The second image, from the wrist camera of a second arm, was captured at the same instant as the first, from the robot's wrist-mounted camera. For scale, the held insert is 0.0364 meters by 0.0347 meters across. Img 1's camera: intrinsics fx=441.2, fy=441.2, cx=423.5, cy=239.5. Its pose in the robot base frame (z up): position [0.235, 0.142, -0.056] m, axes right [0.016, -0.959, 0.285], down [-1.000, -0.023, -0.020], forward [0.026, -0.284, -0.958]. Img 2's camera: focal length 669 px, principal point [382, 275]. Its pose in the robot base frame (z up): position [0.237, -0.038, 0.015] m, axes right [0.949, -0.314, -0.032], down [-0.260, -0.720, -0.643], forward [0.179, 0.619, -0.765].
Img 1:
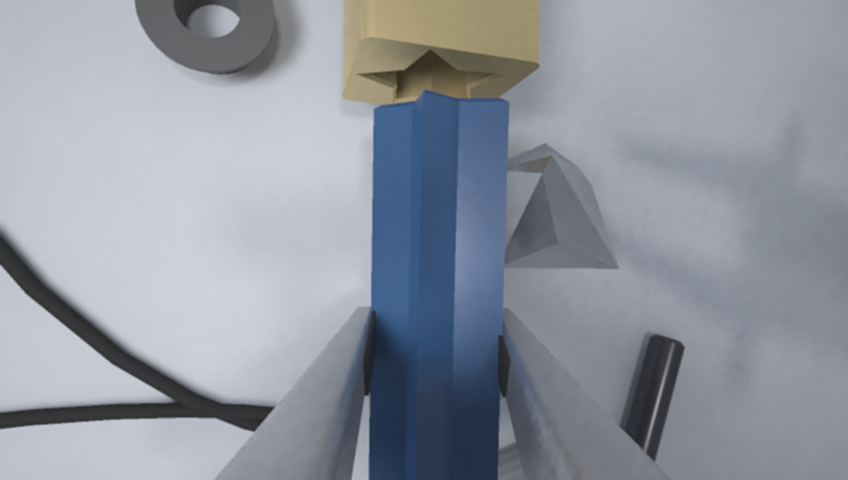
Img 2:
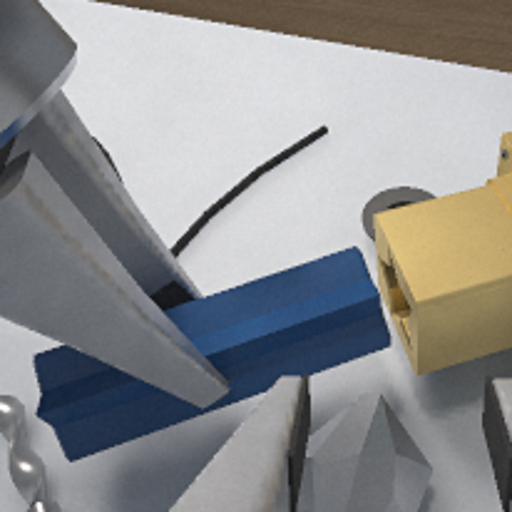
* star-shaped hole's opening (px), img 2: [395, 295]
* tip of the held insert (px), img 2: [374, 295]
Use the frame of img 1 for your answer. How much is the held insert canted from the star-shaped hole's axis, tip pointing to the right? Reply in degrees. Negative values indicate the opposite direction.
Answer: 0.4
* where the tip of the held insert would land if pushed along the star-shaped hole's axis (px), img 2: [397, 289]
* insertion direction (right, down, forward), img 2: [0.95, -0.26, 0.18]
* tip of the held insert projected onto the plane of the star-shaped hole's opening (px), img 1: [444, 76]
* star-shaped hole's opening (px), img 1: [431, 83]
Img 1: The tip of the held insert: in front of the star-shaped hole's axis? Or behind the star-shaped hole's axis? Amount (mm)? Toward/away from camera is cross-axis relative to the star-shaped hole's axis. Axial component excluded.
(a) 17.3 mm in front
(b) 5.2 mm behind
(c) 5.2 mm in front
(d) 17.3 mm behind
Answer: c
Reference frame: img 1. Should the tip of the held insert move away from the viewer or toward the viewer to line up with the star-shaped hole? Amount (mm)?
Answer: away, 5.2 mm
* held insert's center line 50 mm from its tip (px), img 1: [440, 289]
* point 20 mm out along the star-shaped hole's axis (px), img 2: [342, 310]
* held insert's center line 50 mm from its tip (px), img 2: [237, 343]
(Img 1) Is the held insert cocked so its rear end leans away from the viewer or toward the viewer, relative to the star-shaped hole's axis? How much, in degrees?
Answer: away, 4.8°
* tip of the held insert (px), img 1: [444, 106]
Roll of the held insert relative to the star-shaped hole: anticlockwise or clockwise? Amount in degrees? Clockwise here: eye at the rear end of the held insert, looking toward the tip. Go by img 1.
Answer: anticlockwise, 15.8°
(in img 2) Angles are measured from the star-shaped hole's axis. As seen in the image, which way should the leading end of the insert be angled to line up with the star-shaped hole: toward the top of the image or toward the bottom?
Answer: bottom
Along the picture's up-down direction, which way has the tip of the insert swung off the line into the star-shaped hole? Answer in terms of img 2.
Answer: Upward
